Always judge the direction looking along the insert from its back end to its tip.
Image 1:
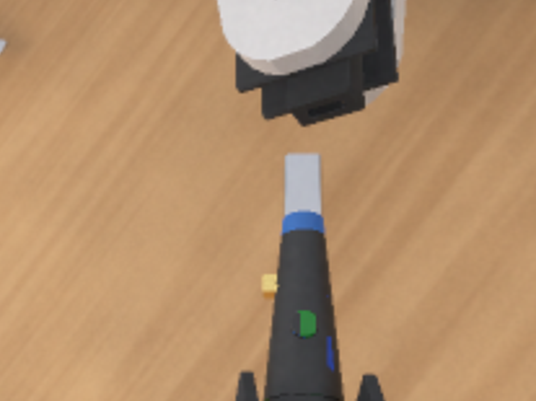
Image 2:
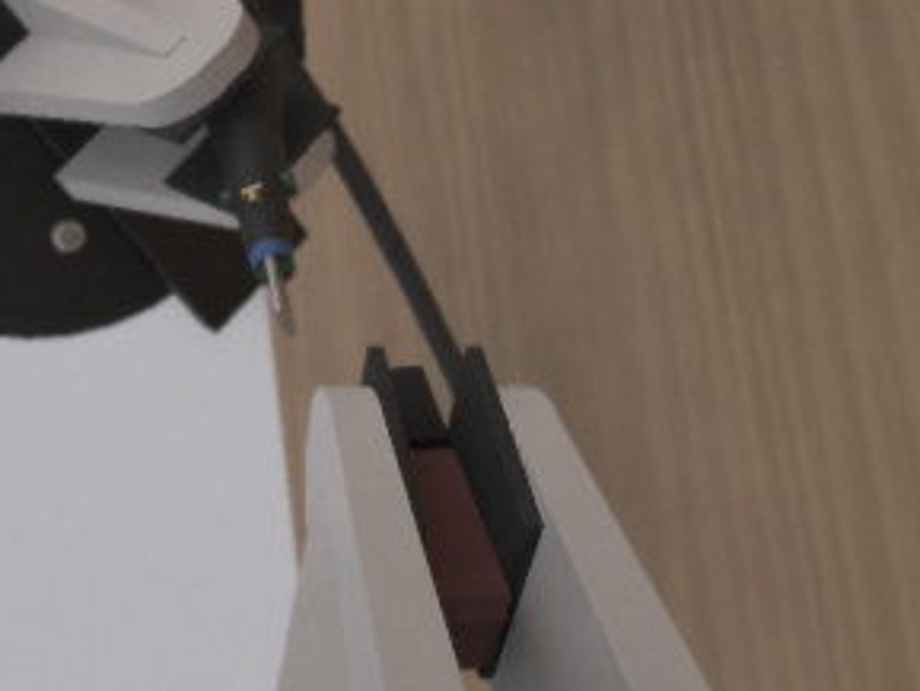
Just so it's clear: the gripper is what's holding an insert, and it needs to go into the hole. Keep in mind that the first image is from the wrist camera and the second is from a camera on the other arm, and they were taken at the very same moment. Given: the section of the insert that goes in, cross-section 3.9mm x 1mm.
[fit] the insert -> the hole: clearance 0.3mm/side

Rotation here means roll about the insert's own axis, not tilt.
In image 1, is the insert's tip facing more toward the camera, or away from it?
away
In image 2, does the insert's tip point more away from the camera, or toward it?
toward
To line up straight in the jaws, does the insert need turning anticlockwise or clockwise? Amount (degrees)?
clockwise, 11°
